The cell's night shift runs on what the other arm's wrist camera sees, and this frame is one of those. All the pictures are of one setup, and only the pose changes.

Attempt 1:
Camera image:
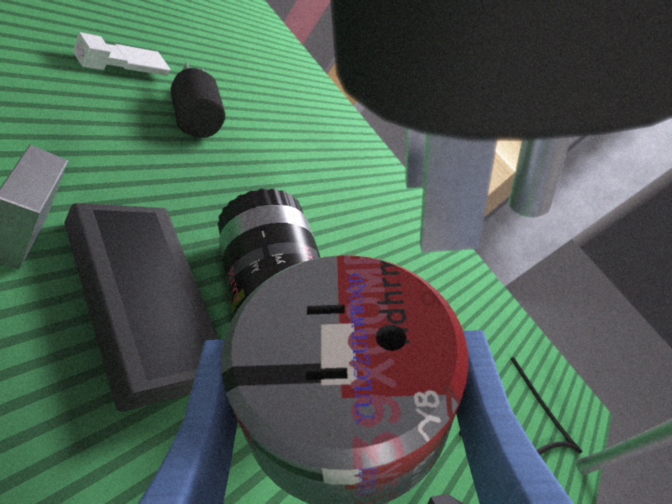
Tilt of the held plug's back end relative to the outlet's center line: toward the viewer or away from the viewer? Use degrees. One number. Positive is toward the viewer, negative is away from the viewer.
-3

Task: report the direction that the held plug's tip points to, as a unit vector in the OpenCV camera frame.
[0.08, 0.74, 0.67]

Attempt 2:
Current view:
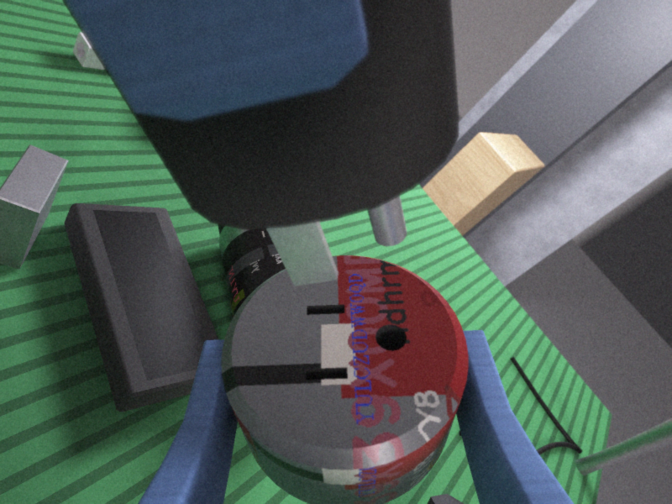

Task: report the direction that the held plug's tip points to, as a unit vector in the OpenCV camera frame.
[0.24, 0.68, 0.69]

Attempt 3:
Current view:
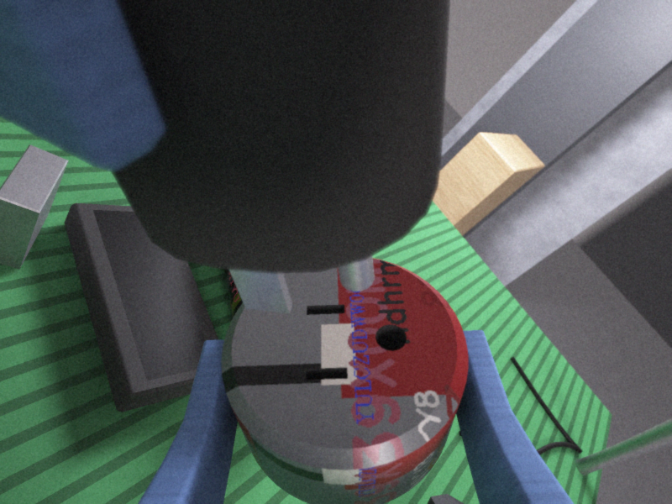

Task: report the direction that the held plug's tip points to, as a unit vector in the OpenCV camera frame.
[0.12, 0.69, 0.71]

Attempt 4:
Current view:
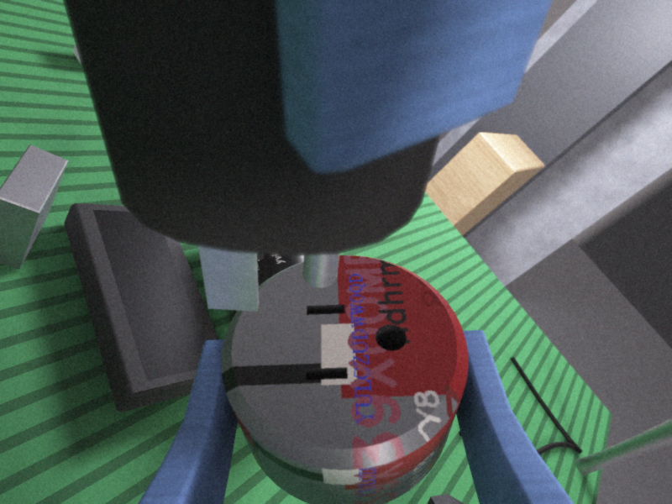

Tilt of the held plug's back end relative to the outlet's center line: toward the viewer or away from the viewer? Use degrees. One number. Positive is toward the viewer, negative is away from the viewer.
-2

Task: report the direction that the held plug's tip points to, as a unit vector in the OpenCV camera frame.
[-0.08, 0.73, 0.68]

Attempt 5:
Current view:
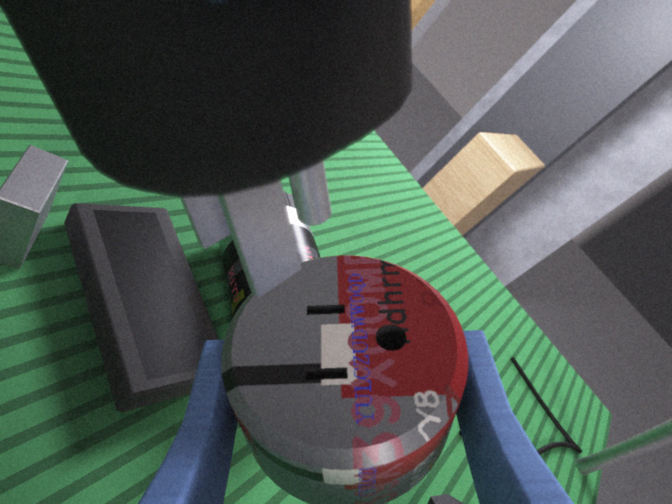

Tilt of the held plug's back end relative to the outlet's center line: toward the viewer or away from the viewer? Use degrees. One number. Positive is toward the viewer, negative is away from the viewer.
-4

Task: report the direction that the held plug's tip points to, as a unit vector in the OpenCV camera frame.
[0.12, 0.74, 0.66]

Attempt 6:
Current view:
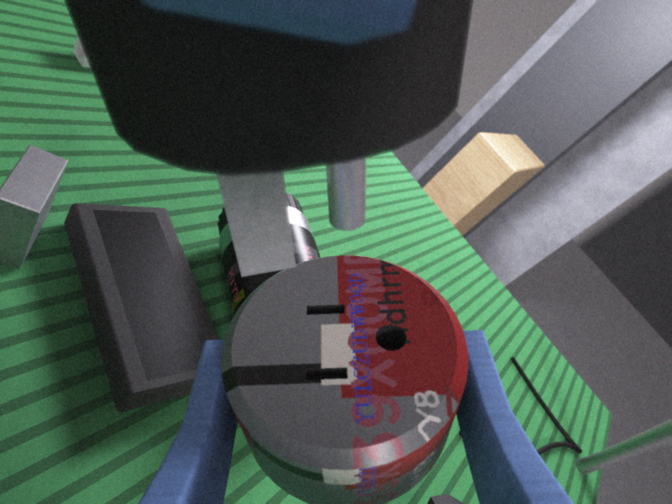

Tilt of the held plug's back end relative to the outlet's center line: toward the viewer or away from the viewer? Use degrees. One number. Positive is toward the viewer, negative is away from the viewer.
-4

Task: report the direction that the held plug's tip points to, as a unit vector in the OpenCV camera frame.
[0.04, 0.74, 0.67]

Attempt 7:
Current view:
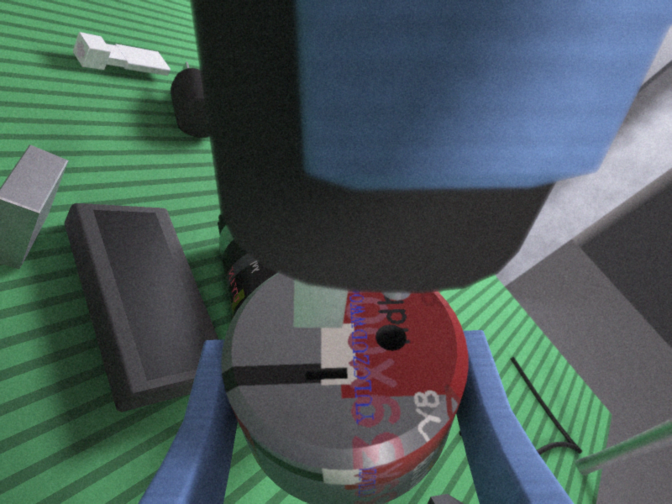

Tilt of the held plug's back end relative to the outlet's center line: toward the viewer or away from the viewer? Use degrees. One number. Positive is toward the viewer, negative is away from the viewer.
1

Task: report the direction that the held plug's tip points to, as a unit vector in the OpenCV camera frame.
[-0.08, 0.68, 0.73]

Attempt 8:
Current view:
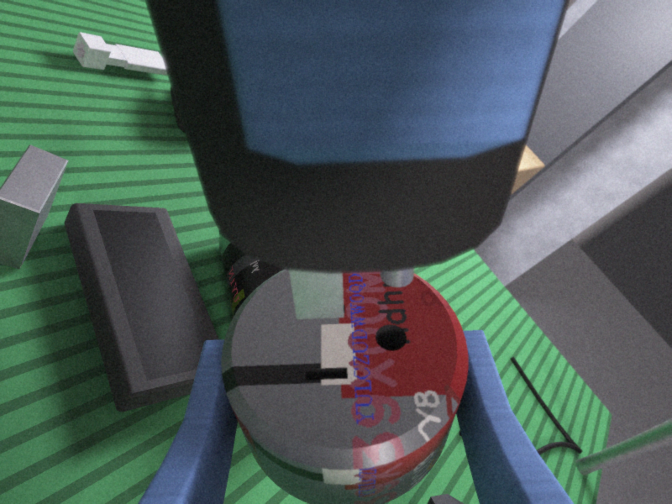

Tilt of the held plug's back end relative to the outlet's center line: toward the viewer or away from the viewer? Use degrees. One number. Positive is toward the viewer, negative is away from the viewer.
0

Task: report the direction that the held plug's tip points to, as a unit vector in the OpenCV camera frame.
[0.03, 0.70, 0.72]
